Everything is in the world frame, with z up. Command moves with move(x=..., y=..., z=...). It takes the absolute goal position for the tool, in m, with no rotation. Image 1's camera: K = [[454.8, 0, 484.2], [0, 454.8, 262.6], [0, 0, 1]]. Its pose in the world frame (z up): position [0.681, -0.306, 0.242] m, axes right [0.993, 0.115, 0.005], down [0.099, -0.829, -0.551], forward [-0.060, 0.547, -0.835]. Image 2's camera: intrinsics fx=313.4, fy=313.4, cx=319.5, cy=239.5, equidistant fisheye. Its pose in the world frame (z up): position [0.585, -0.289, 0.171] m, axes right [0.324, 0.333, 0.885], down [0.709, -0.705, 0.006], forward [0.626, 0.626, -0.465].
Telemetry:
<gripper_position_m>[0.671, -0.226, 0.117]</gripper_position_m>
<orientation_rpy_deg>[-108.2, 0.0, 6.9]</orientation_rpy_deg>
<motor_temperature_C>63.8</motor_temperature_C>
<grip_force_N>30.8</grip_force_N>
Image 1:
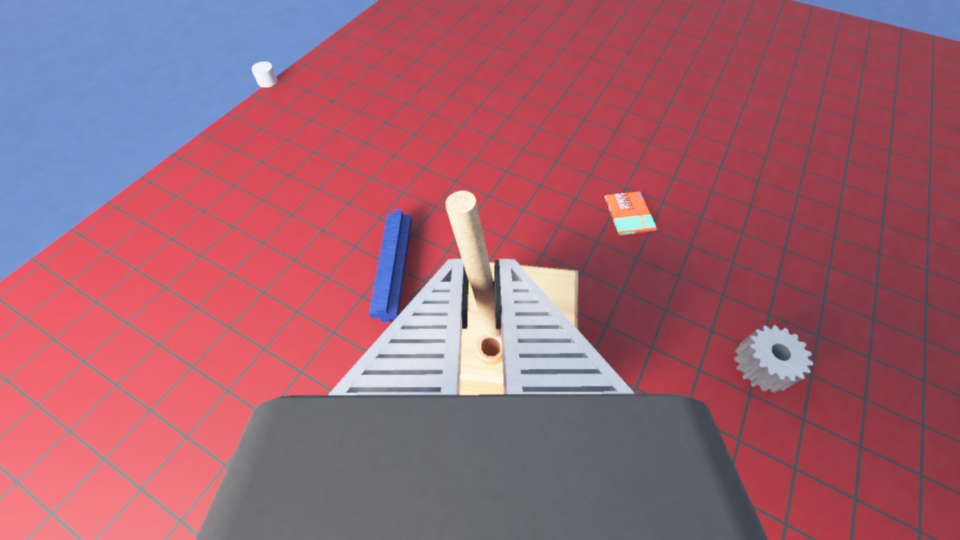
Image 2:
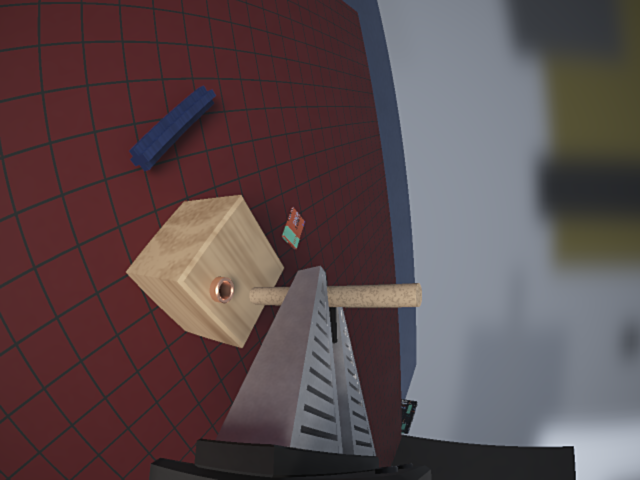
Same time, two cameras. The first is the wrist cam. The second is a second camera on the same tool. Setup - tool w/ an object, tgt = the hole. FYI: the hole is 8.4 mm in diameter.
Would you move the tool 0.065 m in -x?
move(x=0.606, y=-0.226, z=0.117)
